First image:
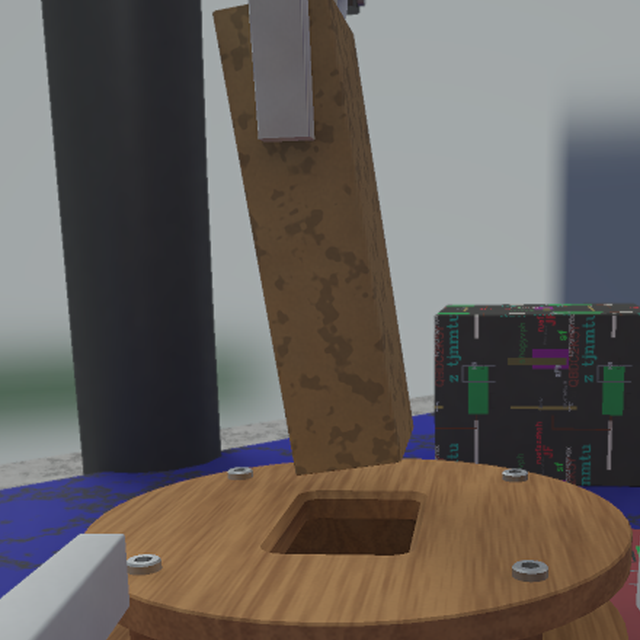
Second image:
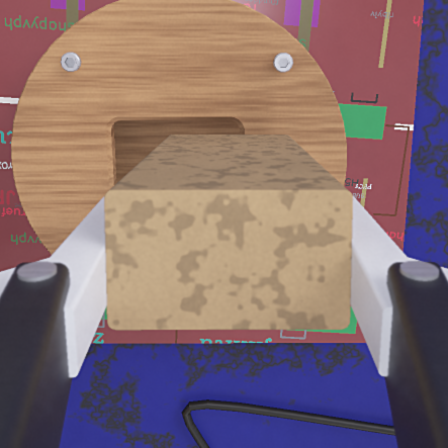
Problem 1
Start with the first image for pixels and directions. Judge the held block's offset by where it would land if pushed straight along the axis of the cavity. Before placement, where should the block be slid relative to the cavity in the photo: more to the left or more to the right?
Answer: It should be slid more to the left.
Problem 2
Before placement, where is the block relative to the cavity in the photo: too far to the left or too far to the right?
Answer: It's too far to the right.
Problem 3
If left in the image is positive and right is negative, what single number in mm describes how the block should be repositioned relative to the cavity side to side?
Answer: +2.1 mm
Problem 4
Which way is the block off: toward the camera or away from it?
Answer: Away from the camera, 16.8 mm.
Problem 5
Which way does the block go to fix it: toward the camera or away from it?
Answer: Toward the camera, 16.8 mm.
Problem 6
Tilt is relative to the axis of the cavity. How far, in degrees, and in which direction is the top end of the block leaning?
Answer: 8° to the left
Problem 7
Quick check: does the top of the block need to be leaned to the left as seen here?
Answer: No.
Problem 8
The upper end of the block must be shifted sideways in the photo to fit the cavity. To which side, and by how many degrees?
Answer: Right, 8°
